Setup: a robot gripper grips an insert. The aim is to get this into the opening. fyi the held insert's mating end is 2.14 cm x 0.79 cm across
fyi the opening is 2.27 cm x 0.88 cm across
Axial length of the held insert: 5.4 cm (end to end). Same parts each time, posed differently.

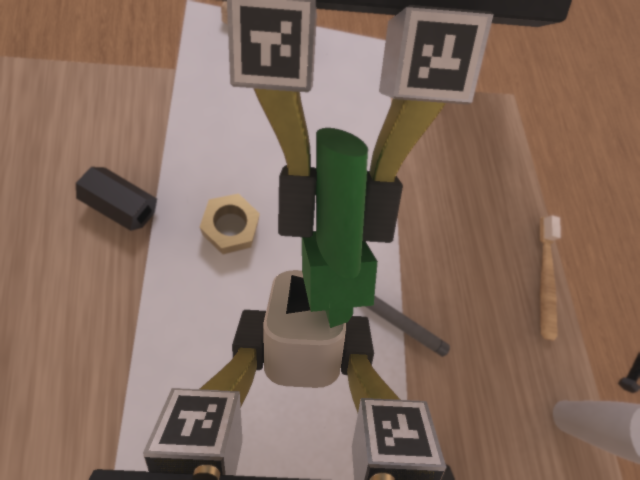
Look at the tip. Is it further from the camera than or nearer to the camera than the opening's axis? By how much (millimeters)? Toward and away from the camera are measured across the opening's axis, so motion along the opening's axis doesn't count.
nearer, 8.3 mm
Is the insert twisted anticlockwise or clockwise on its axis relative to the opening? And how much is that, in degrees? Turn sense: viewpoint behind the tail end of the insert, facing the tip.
anticlockwise, 10°
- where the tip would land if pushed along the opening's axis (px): (334, 311)

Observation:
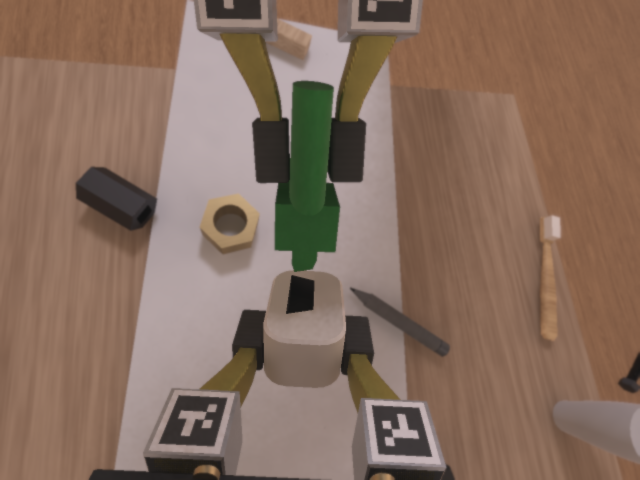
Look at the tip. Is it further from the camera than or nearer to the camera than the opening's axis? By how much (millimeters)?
further, 3.4 mm
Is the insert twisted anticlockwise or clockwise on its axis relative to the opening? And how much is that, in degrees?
anticlockwise, 4°
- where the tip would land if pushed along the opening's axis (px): (301, 287)
